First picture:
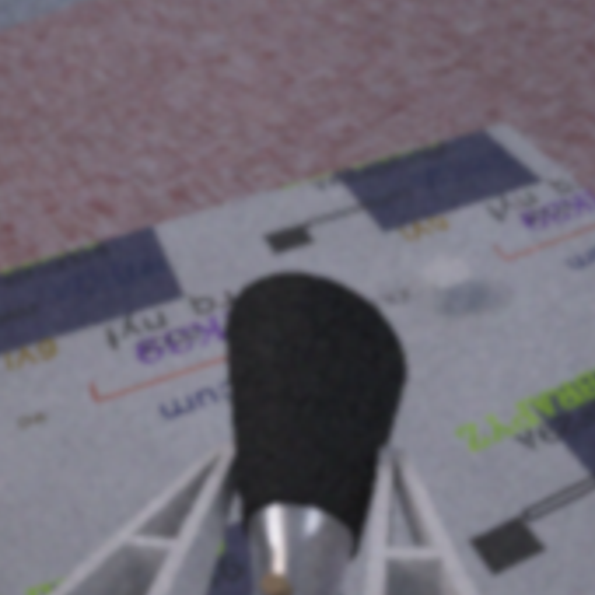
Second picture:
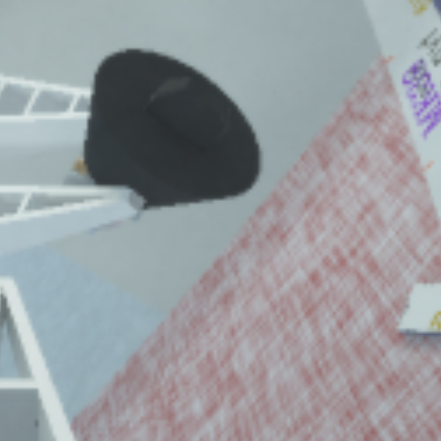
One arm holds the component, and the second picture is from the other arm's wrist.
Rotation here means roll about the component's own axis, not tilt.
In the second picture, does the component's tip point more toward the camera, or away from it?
toward
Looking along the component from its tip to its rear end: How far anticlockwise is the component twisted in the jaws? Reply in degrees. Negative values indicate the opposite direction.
-8.0
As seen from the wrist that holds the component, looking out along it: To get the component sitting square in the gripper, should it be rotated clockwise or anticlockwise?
clockwise
